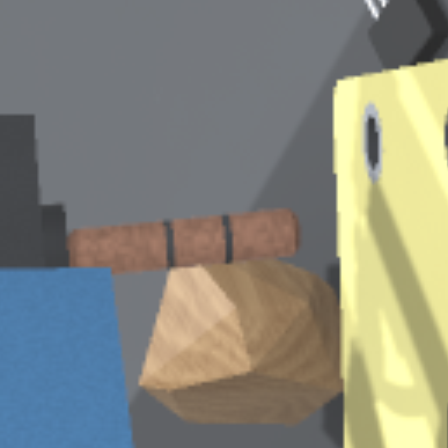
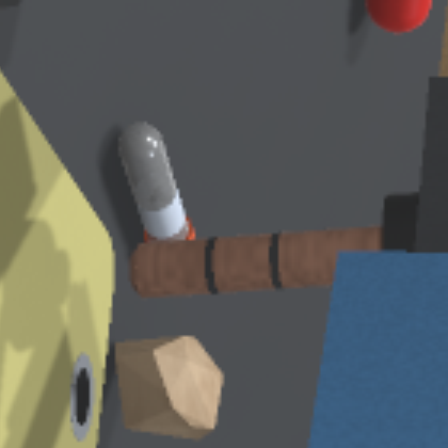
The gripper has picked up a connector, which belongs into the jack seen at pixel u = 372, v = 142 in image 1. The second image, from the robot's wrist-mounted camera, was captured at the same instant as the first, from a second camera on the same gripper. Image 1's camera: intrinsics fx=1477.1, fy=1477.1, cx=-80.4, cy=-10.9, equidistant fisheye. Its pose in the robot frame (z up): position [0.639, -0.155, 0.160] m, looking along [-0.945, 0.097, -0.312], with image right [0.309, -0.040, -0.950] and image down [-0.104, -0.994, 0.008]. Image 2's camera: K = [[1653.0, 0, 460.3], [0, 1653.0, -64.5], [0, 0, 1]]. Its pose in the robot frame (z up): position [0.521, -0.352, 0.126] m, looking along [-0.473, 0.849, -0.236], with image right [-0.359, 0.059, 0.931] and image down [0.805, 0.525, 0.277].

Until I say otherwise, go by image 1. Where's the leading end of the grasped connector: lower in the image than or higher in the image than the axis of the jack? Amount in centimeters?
Lower, 1.06 cm
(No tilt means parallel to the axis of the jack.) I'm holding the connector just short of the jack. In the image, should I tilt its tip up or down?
Down
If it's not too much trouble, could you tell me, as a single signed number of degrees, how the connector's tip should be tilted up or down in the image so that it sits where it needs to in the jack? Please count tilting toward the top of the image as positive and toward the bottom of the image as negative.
-2°
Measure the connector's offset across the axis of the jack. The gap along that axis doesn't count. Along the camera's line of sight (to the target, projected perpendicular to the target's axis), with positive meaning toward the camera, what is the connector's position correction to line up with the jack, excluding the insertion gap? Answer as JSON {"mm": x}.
{"mm": 11.8}
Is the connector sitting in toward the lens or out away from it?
out
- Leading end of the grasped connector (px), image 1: (297, 231)
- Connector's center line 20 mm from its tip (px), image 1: (145, 246)
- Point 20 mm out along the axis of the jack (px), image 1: (213, 152)
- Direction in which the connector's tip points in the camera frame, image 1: [0.99, -0.09, -0.08]
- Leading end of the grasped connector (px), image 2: (134, 271)
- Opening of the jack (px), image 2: (82, 396)
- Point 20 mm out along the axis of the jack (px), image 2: (249, 392)
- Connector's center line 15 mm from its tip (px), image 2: (262, 262)
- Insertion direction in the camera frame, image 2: [-1.00, 0.04, 0.05]
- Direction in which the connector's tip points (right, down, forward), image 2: [-0.99, 0.08, 0.07]
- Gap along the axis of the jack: 0.78 cm
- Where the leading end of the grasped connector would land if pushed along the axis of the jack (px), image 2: (68, 273)
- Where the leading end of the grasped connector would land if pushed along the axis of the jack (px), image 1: (355, 227)
